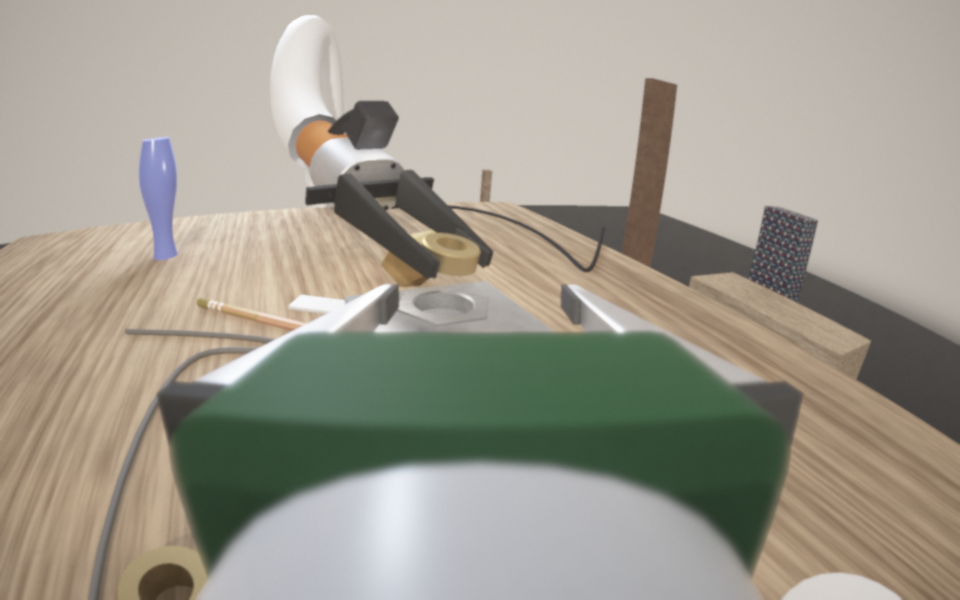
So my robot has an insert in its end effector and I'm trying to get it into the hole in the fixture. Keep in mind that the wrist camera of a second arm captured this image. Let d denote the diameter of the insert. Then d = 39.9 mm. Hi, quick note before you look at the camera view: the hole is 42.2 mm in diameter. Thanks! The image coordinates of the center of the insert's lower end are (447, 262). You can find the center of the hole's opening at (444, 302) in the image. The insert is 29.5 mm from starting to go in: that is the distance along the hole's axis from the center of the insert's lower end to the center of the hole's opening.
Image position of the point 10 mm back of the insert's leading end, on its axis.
(450, 249)

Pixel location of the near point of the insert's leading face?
(446, 274)

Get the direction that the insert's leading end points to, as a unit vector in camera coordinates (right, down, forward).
[-0.23, 0.87, 0.44]

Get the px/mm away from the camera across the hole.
0.6

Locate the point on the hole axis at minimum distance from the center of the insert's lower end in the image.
(446, 262)

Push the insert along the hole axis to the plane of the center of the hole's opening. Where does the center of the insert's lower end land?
(445, 302)

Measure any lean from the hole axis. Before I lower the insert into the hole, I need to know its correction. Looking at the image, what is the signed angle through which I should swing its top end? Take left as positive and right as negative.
9°

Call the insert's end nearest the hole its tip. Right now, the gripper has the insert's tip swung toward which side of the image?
Left

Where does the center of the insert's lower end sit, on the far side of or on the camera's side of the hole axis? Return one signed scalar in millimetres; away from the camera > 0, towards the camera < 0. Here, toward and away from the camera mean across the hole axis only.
-0.4

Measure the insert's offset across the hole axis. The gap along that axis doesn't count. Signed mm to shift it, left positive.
1.2 mm

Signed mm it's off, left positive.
-1.2 mm

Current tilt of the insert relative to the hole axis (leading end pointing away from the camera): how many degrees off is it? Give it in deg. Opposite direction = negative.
5
